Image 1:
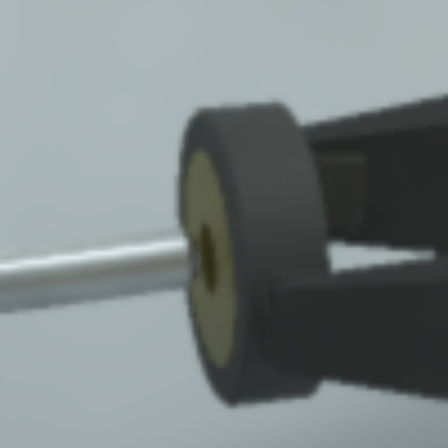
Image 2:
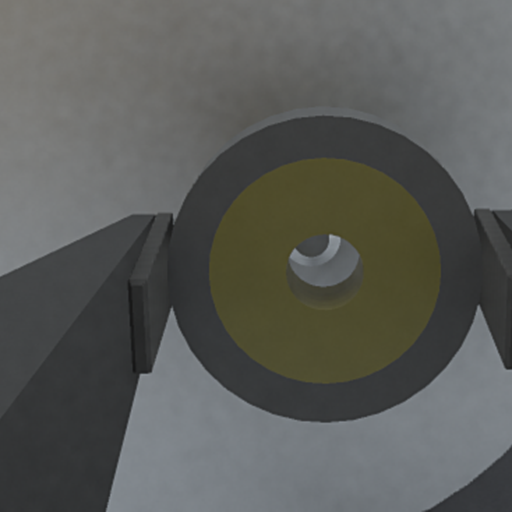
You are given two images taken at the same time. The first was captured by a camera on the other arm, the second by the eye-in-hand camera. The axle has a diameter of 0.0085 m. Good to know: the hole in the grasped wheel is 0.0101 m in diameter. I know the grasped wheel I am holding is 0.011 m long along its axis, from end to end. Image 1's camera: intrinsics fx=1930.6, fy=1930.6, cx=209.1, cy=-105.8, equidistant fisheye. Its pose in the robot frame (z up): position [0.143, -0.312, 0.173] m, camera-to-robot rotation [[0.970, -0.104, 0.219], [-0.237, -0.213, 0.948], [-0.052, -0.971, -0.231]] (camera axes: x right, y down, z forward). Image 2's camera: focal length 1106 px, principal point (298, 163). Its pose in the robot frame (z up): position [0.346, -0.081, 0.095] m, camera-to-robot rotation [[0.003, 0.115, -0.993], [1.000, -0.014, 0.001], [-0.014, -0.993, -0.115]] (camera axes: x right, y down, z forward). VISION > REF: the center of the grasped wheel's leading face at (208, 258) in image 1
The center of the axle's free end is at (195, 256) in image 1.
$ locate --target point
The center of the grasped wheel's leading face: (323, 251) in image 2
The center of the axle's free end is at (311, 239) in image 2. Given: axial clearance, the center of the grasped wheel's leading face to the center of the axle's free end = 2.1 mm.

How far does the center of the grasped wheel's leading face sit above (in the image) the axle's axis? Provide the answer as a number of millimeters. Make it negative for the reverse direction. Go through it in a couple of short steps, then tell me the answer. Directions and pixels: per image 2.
Leading end at (323, 251), axle at (311, 239)
Gap along the axis ≈ 2.1 mm
Pushed straight on, it lands at (323, 248)
Its miss has a component of 9.5 px toward the bottom of the picture
Scale that way ≈ 6.95 px/mm
Offset = 9.5 / 6.95 = 1.4 mm
=> -1.4
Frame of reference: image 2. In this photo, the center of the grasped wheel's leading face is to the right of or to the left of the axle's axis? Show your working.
Leading end at (323, 251), axle at (311, 239)
Gap along the axis ≈ 2.1 mm
Pushed straight on, it lands at (323, 248)
Its miss has a component of 12.1 px right
Scale that way ≈ 7.06 px/mm
Offset = 12.1 / 7.06 = 1.7 mm
=> Right
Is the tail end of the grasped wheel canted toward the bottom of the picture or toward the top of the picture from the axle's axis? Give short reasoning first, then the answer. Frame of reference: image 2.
Leading end at (323, 251)
10 mm back along its center line: (324, 269)
If it were straight, that would be at (324, 266)
The difference has a component of 3.2 px toward the bottom of the picture
At about 7.5 px/mm, that's 3.2 / 7.5 = 0.4 mm
Its tail end leans asin(0.4 / 10) = 2° that way, so its leading end points toward the top of the picture
=> Down
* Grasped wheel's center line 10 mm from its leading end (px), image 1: (279, 251)
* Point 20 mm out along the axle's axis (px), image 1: (338, 235)
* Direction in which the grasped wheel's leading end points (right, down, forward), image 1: [-0.97, 0.06, -0.22]
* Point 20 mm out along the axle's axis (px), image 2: (312, 268)
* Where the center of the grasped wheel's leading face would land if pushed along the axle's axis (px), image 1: (193, 260)
